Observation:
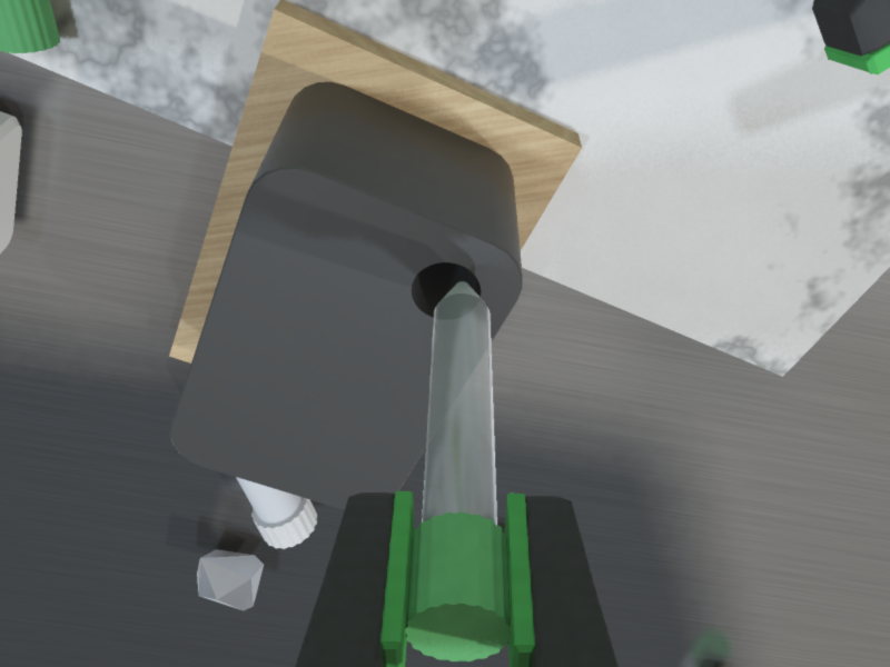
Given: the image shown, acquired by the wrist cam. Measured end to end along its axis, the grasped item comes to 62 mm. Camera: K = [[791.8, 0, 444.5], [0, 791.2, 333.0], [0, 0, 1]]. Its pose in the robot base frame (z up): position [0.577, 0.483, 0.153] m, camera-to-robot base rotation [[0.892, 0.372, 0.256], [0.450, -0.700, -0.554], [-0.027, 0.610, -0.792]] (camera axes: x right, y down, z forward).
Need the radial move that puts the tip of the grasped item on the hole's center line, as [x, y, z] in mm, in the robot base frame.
[-1.4, -3.2, 0.0]
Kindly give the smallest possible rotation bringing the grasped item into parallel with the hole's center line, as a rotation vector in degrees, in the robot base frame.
[-1, -1, 0]
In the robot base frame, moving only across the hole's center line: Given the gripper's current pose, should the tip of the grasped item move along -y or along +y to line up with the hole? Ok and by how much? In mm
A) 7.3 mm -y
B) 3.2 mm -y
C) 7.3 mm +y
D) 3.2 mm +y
B
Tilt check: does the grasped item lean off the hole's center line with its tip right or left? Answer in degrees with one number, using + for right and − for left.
0
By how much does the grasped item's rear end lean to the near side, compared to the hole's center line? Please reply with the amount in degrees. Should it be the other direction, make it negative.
-1
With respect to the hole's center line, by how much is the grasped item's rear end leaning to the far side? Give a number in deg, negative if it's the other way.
1
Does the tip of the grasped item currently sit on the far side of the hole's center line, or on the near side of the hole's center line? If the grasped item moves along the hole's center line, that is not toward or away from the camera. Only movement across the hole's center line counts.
near side
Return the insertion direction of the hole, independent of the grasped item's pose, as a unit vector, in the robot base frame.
[0.00, 0.00, -1.00]
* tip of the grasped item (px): (462, 287)
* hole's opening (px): (446, 291)
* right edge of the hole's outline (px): (480, 292)
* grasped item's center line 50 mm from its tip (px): (459, 537)
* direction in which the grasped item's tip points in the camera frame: [0.02, -0.62, 0.78]
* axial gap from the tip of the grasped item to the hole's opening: 1.8 mm
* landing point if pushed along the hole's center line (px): (462, 280)
